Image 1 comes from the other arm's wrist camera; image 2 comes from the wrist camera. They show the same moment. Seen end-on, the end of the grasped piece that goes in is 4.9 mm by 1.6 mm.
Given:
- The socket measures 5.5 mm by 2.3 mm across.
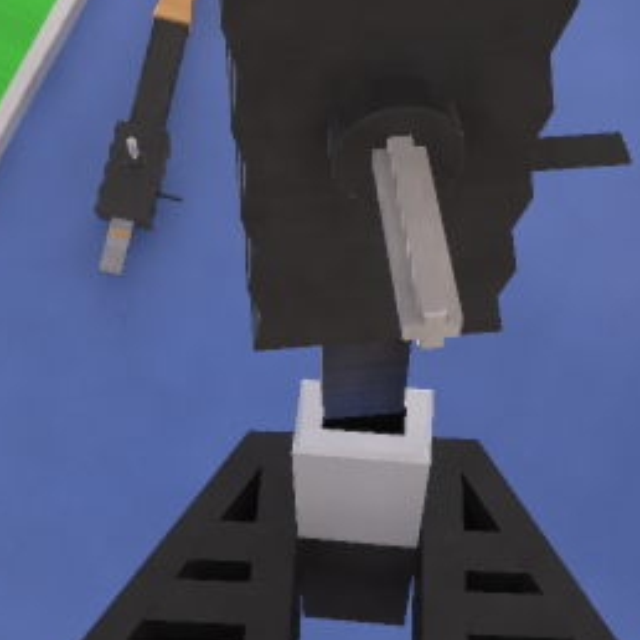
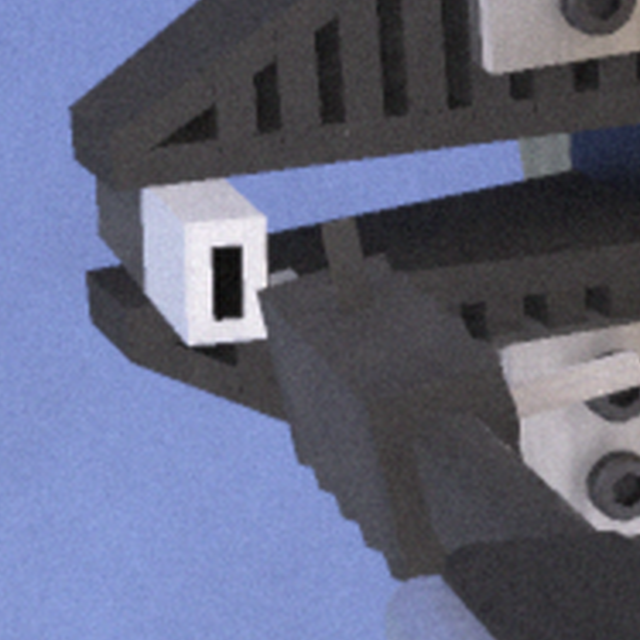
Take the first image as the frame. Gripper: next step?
Turn the grasped piece 11° clockwise, as seen from its rear end. Move the grasped piece 2.5 mm away from the camera. Then slide it straight in.
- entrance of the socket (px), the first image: (364,417)
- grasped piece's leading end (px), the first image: (361,405)
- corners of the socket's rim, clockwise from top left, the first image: (324,399), (406,406), (404,436), (321,429)
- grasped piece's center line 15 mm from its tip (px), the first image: (370,238)
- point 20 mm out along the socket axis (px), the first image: (373,210)
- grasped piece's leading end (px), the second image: (285,303)
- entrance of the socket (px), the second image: (227,282)
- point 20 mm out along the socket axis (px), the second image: (313,373)
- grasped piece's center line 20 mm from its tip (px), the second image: (379,398)
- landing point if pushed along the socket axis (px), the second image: (262,280)
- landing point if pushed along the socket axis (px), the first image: (359,450)
